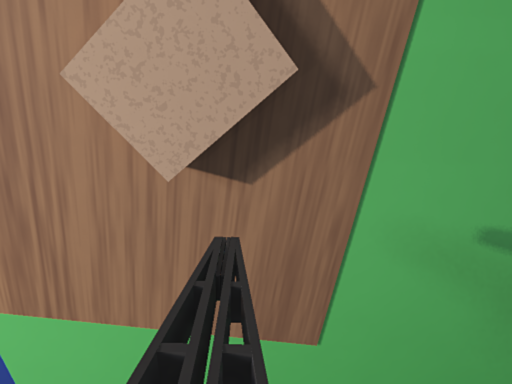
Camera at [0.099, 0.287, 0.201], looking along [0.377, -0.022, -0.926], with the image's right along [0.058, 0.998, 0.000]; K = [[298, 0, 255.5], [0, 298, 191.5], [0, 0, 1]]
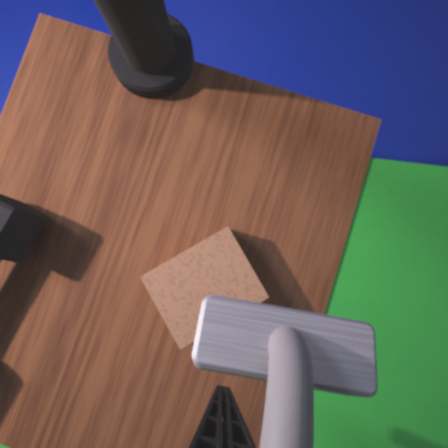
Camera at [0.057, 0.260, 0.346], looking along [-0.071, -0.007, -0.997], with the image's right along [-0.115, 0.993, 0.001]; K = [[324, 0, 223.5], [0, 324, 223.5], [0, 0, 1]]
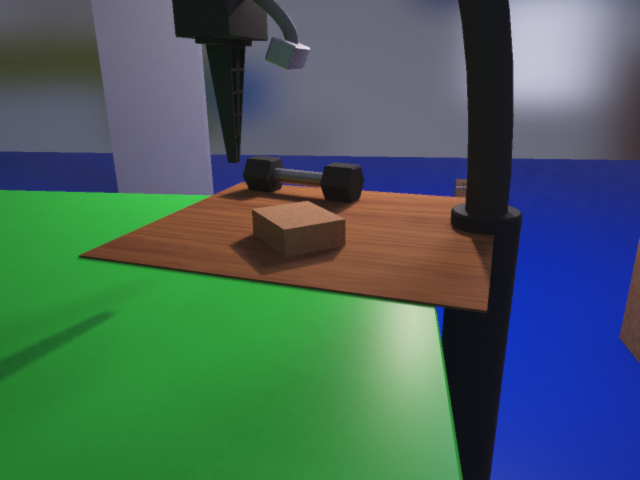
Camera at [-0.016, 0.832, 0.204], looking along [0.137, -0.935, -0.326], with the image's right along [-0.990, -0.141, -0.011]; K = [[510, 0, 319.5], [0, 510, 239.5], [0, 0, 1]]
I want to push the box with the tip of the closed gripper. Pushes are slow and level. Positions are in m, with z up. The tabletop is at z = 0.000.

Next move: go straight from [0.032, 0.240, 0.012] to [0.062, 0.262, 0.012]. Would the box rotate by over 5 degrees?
Yes

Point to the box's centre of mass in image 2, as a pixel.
[205, 285]
